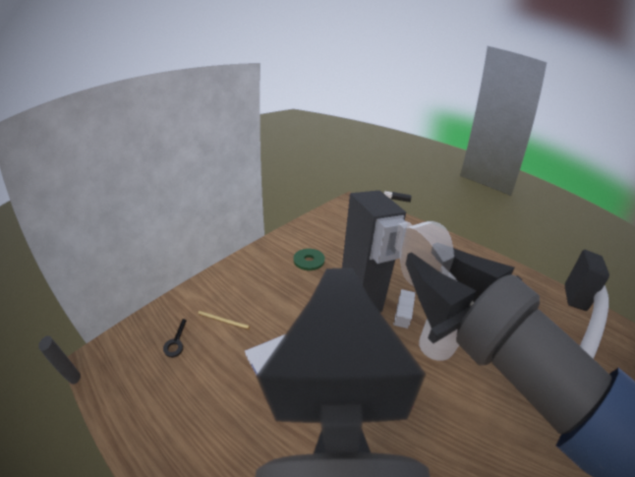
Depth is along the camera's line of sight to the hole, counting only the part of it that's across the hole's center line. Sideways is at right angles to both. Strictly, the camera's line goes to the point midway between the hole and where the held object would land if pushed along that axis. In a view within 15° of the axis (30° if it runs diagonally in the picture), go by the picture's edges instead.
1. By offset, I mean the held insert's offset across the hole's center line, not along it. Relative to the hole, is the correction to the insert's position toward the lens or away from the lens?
Away from the lens

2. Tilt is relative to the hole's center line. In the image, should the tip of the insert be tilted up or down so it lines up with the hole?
up

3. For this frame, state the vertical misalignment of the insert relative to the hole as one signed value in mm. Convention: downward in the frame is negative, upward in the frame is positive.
+11 mm

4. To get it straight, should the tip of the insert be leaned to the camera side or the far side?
Lean it 3.2° to the far side.

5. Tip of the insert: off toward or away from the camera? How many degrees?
Toward, 3.2°

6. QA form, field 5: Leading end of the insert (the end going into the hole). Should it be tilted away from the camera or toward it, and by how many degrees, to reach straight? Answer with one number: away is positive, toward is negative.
3.2°
